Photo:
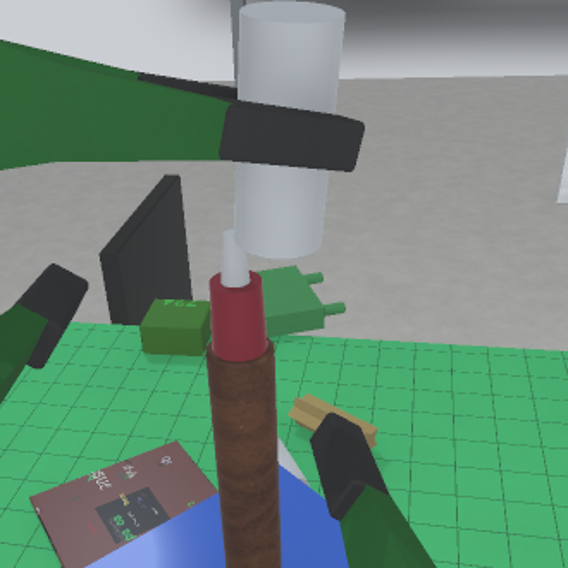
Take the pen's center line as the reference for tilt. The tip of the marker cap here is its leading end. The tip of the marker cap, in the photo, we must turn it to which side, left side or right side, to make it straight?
right
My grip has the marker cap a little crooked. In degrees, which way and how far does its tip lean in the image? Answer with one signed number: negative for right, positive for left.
5°
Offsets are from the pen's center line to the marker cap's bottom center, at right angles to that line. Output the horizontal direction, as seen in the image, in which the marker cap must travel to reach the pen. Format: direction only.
left
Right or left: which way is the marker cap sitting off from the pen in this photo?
right
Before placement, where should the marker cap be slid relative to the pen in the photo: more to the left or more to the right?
It should be slid more to the left.
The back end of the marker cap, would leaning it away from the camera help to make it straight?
Yes
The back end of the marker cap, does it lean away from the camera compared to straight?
No
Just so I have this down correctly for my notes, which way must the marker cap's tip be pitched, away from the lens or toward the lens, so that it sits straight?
Toward
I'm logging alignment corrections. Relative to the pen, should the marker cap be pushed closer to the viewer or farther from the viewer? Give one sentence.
It should be pushed farther from the viewer.
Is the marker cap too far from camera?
No
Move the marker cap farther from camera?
Yes
